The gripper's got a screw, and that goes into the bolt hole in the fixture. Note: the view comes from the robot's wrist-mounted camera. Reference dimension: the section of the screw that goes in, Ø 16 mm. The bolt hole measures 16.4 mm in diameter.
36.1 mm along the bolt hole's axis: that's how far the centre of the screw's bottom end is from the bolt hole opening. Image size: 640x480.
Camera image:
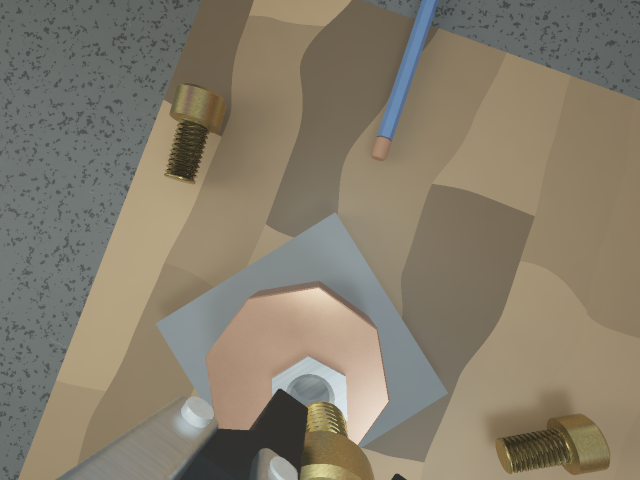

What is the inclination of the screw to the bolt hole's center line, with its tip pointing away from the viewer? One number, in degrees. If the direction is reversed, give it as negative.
0

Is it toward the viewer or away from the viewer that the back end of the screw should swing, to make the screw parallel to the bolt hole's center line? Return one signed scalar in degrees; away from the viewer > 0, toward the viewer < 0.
0

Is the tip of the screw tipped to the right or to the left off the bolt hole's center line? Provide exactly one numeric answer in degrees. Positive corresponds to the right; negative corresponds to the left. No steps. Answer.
0

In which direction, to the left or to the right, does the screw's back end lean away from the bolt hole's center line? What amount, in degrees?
0 degrees

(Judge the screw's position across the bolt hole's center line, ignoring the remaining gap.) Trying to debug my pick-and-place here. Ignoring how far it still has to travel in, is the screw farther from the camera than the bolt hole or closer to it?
Closer

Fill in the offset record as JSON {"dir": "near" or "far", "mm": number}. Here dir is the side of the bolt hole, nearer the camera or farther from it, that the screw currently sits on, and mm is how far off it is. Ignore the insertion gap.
{"dir": "near", "mm": 6}
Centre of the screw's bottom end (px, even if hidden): (321, 425)
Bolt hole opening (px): (309, 399)
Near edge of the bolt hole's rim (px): (310, 379)
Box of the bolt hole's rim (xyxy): [289, 379, 329, 419]
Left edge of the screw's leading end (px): (297, 424)
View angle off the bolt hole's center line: 21 degrees
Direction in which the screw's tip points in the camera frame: [0.01, 0.03, 1.00]
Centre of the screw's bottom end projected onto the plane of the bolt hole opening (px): (321, 384)
